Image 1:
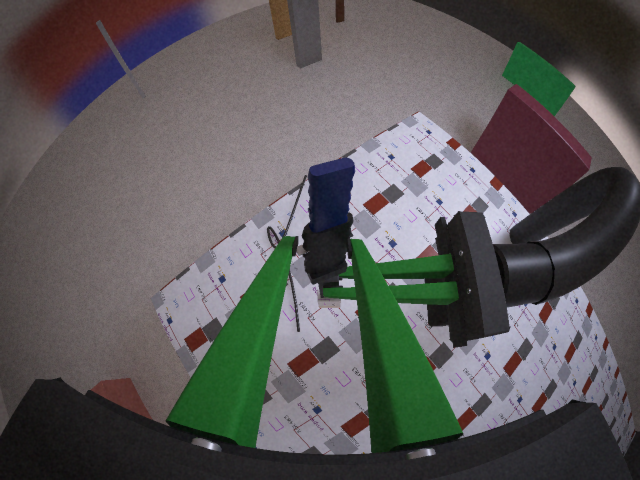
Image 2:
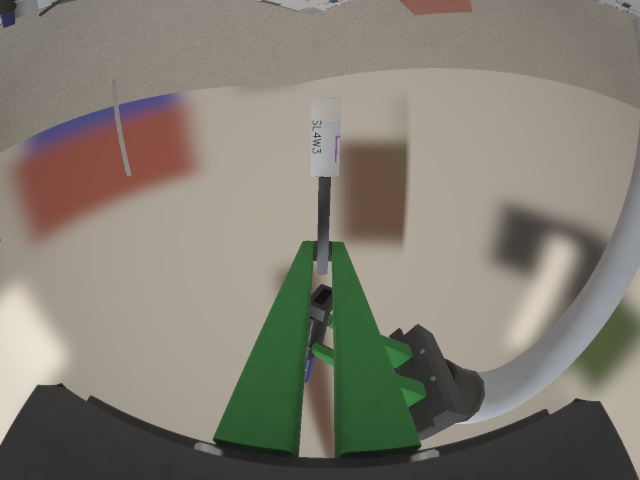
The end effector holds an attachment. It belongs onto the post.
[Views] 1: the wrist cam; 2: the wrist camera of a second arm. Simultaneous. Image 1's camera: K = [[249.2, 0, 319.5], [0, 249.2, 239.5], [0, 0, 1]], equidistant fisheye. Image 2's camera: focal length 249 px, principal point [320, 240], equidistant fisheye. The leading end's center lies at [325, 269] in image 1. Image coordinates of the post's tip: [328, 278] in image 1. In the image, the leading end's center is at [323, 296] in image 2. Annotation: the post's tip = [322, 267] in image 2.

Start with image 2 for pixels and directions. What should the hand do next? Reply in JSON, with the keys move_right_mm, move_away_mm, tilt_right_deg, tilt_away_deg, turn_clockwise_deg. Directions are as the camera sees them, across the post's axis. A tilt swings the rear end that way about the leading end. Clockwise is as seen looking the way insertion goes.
{"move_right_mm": -1.1, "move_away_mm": -1.9, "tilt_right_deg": 7, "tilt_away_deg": 3, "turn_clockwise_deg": 24}
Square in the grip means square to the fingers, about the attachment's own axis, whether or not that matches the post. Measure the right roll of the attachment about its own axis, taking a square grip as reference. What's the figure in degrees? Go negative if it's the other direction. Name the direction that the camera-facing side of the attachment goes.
-26
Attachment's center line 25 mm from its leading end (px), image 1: [326, 250]
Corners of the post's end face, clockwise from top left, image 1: [319, 276], [337, 275], [337, 280], [319, 280]
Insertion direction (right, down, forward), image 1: [0.04, 0.44, 0.90]
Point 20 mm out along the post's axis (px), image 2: [321, 293]
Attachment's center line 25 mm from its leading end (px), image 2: [318, 323]
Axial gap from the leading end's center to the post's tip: 23.9 mm
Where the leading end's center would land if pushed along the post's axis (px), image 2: [324, 265]
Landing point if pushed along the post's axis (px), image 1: [326, 279]
